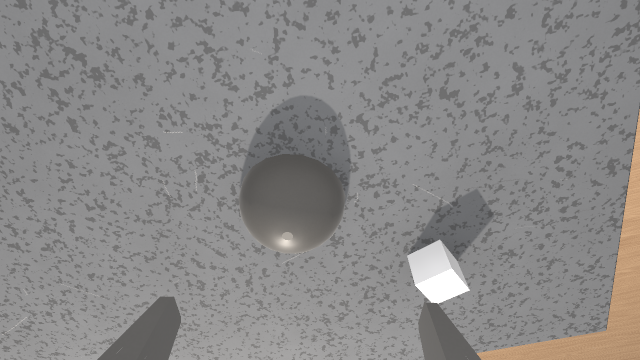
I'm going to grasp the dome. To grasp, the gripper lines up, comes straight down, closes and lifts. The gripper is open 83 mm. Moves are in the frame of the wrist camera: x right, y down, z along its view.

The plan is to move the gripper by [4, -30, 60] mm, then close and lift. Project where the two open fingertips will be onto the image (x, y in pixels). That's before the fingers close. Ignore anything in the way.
[233, 206] and [393, 209]

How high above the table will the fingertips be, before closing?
19 mm

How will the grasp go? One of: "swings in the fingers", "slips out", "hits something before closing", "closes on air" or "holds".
slips out
